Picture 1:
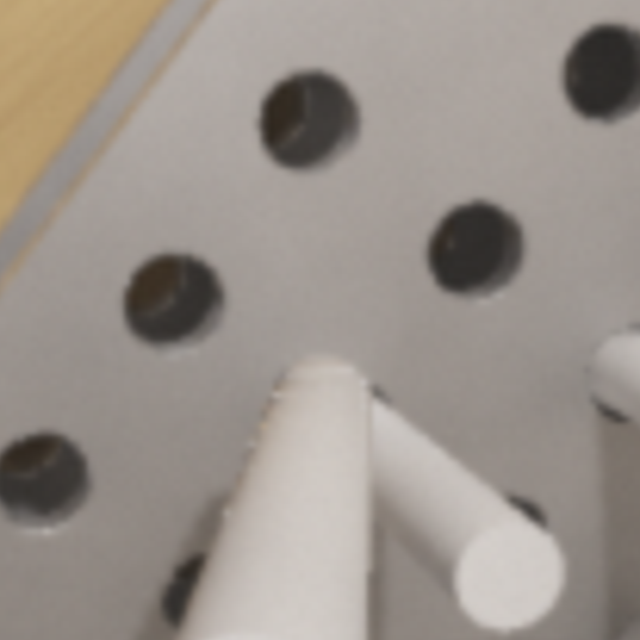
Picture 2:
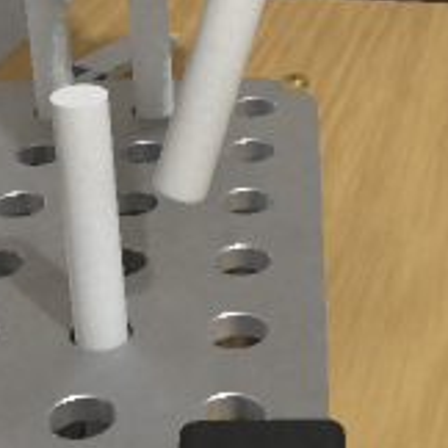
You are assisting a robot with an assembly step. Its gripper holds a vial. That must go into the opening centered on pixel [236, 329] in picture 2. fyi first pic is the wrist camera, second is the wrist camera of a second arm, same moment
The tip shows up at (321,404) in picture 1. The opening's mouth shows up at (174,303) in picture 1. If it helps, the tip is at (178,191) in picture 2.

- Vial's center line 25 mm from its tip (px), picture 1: (309,462)
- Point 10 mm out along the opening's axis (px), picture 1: (194,324)
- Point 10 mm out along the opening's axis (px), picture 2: (234,280)
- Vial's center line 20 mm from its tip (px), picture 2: (211,79)
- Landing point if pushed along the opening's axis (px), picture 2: (187,336)
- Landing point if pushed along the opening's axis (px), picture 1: (244,335)

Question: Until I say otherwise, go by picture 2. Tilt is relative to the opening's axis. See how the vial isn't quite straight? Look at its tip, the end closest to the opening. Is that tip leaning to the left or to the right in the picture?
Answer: Left

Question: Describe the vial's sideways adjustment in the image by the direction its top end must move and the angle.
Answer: Left, 19°

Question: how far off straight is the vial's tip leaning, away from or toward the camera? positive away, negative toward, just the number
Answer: -6°

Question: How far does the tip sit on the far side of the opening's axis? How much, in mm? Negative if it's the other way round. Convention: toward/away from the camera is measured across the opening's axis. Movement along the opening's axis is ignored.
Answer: -0.9

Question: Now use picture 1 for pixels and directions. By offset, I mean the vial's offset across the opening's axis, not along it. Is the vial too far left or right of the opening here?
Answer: right

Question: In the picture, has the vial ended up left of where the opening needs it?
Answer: No
